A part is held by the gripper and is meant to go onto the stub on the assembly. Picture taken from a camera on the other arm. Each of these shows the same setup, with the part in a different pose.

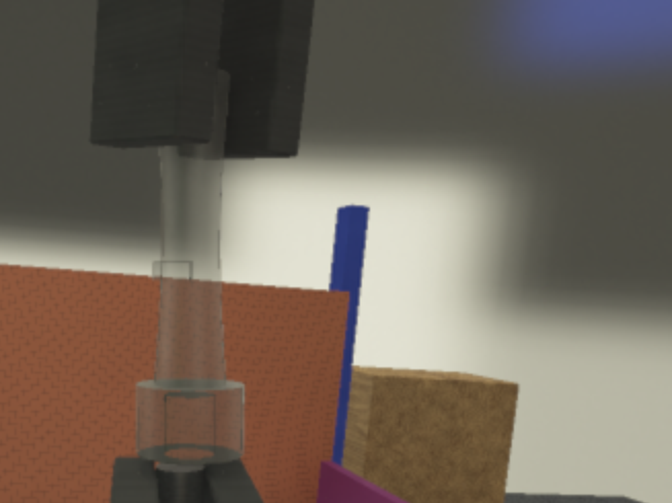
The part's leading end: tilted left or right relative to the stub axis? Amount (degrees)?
0°
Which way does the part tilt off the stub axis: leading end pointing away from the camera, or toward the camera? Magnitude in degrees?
0°

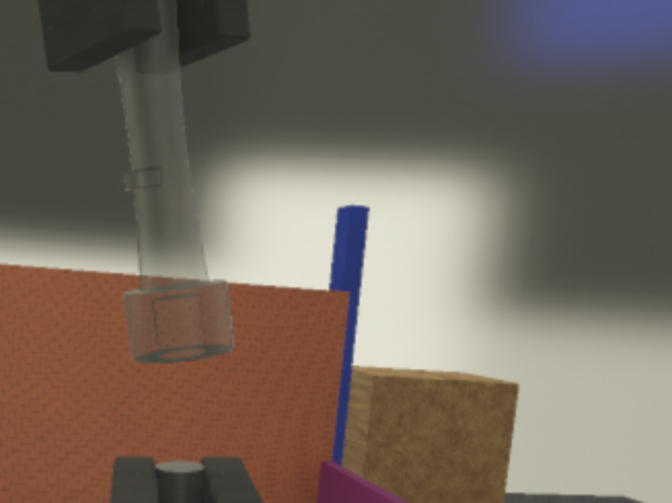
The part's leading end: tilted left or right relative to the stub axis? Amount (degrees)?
Right, 7°
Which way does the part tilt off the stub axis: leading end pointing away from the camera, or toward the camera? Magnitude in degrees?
Away, 4°

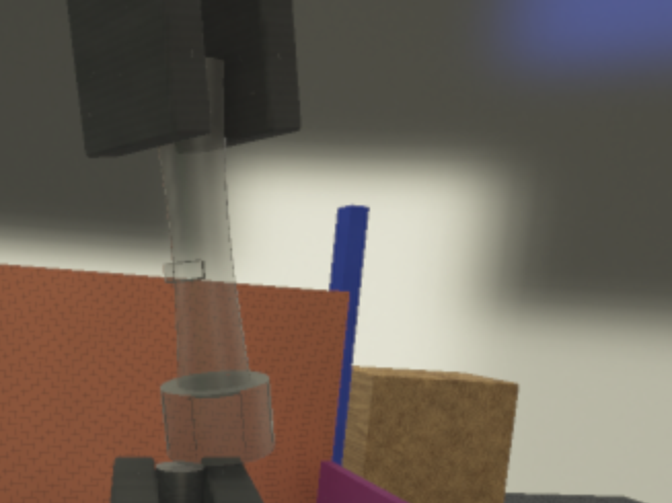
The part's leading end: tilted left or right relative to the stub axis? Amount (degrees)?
Right, 6°
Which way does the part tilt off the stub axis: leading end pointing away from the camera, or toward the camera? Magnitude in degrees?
Away, 6°

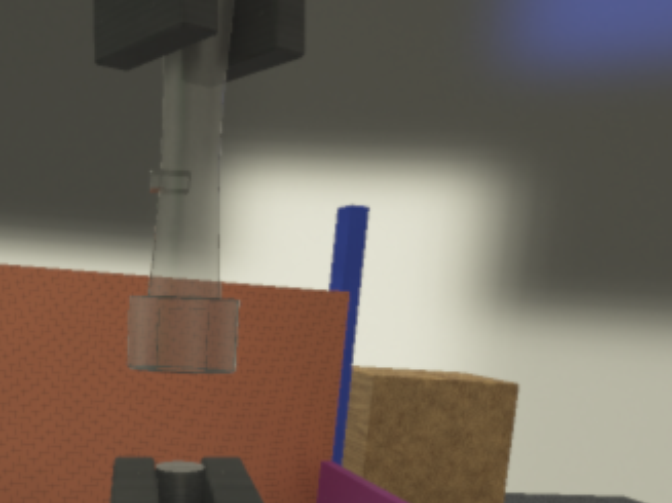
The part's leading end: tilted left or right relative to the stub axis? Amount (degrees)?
Left, 2°
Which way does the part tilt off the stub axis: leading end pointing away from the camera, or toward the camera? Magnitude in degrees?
Toward, 2°

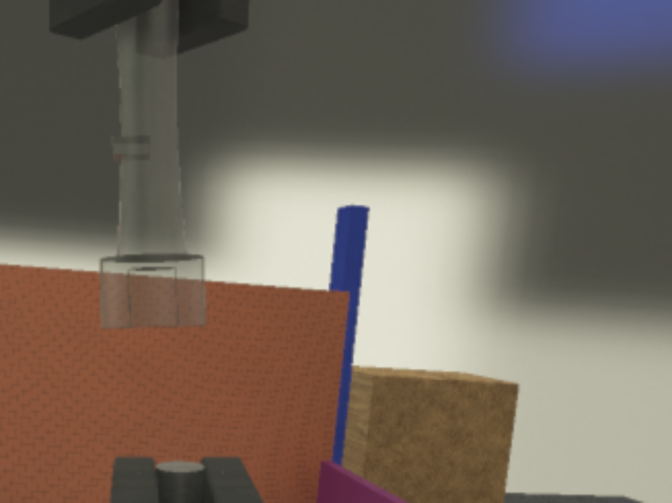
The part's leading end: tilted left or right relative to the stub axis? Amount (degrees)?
Right, 1°
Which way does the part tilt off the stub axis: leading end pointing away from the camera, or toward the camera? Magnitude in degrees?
Toward, 2°

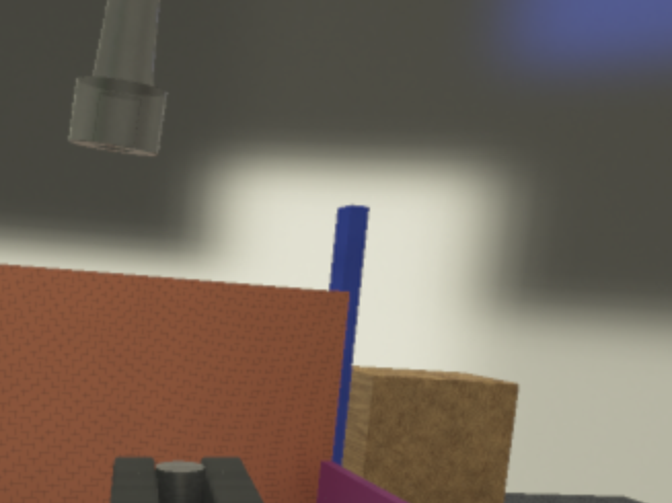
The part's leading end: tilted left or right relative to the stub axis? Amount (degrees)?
Left, 9°
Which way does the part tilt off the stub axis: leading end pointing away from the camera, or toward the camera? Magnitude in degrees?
Away, 7°

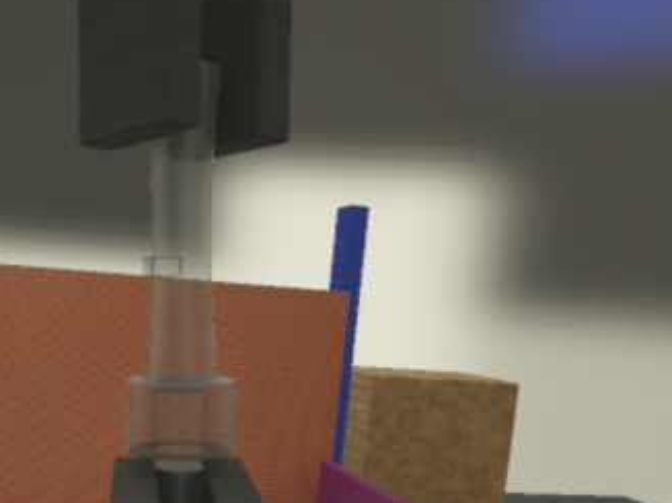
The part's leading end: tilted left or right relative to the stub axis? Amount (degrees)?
0°
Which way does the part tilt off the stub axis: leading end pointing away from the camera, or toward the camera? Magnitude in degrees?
0°

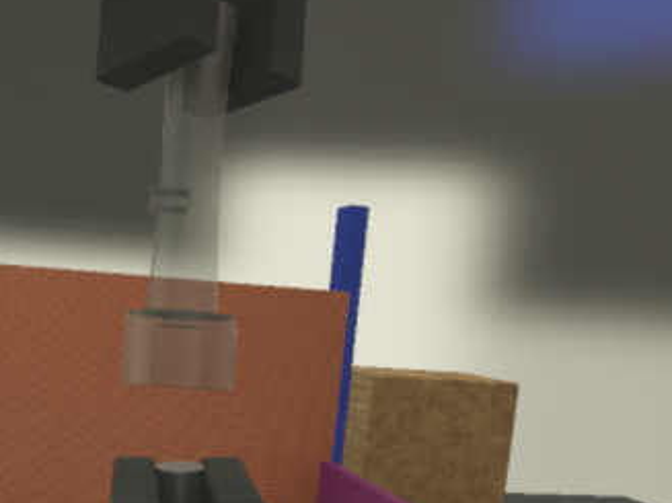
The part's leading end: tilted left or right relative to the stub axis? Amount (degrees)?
Left, 3°
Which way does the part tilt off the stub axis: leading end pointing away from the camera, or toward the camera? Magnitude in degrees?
Toward, 7°
